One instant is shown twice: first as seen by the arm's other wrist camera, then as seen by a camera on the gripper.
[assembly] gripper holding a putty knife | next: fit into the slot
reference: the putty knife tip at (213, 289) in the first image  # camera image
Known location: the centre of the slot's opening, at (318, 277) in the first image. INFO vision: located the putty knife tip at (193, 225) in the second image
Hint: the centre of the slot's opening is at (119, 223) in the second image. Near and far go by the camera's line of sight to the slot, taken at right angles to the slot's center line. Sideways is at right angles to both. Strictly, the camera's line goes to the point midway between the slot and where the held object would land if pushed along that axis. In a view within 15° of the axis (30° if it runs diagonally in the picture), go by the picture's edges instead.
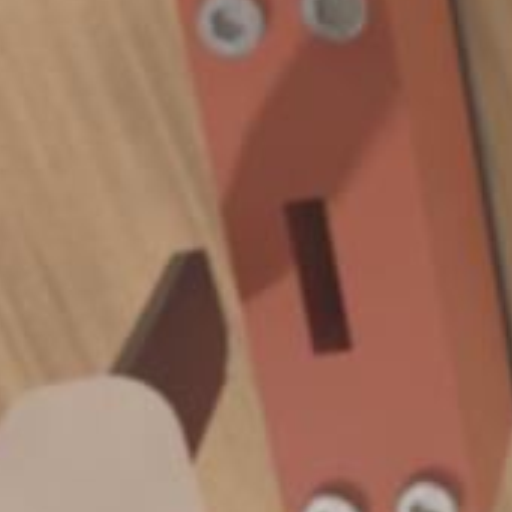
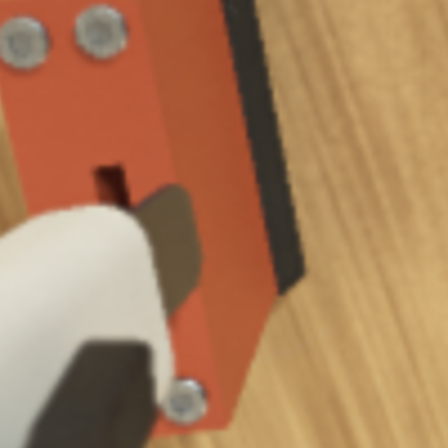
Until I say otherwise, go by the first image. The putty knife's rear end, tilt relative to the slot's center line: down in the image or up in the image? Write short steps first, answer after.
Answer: Tip at (213, 289)
50 mm back along its center line: (119, 493)
If it were straight, that would be at (94, 413)
The difference has a component of 81.2 px down in the image
At about 11.92 px/mm, that's 81.2 / 11.92 = 6.8 mm
Its rear end leans asin(6.8 / 50) = 8° that way, so its tip points up in the image
Answer: down
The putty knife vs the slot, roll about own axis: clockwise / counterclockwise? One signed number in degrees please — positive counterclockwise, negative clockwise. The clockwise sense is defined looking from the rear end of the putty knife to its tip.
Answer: 2
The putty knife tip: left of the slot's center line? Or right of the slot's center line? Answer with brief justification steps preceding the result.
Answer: Tip at (213, 289), slot at (318, 277)
Gap along the axis ≈ 2.9 mm
Pushed straight in, it lands at (218, 284)
Its miss has a component of 100.5 px left
Scale that way ≈ 9.69 px/mm
Offset = 100.5 / 9.69 = 10.4 mm
Answer: left
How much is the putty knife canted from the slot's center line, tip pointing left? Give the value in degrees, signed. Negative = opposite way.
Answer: 2
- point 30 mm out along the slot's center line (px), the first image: (269, 342)
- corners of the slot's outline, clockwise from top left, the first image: (282, 202), (324, 196), (353, 350), (313, 356)
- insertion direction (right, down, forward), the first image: [0.02, -0.37, 0.93]
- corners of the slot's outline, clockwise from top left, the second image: (90, 167), (122, 163), (148, 277), (117, 281)
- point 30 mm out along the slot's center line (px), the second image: (68, 300)
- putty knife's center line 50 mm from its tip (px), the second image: (99, 308)
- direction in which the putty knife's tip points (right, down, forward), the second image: [0.05, -0.24, 0.97]
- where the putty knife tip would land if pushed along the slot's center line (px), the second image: (196, 218)
